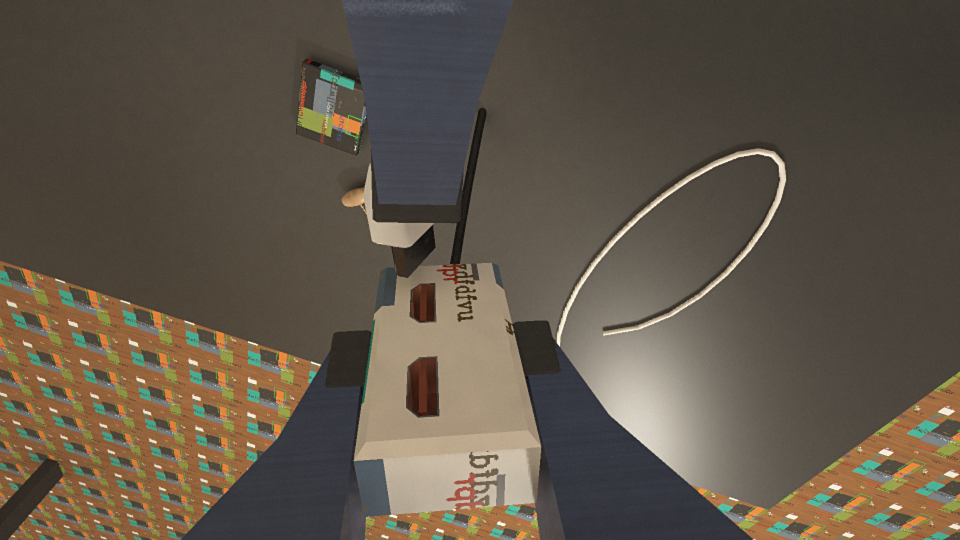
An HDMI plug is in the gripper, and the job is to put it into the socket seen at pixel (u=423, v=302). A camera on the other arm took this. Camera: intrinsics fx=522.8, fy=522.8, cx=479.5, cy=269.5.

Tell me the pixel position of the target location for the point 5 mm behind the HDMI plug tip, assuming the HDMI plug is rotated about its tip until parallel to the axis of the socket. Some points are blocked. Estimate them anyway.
(412, 242)
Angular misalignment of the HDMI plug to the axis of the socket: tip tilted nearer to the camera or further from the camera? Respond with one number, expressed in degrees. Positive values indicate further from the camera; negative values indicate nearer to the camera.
1
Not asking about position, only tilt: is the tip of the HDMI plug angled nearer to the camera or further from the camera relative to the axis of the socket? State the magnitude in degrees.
1° further
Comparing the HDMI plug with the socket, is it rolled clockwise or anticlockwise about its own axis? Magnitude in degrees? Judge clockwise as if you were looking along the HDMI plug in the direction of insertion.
28° clockwise
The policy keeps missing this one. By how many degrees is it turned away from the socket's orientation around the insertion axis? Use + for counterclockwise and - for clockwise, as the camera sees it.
-28°
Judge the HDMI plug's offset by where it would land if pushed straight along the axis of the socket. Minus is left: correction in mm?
1 mm
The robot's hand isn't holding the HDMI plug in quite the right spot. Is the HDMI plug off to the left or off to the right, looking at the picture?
It's off to the left.
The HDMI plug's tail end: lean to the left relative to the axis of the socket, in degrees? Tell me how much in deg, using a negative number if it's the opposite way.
3
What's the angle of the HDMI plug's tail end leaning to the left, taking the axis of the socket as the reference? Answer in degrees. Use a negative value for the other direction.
3
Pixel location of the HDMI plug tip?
(414, 261)
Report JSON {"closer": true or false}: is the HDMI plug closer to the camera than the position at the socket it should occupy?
{"closer": false}
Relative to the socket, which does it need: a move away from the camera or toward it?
toward
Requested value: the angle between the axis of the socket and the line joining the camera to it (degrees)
56
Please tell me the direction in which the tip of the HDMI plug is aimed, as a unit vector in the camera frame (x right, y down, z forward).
[0.06, 0.84, 0.54]
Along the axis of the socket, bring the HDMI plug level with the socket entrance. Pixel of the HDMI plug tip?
(414, 272)
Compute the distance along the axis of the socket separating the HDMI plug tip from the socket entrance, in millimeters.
3
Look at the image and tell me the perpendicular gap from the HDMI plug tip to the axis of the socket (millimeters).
13
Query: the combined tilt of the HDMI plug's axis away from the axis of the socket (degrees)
4
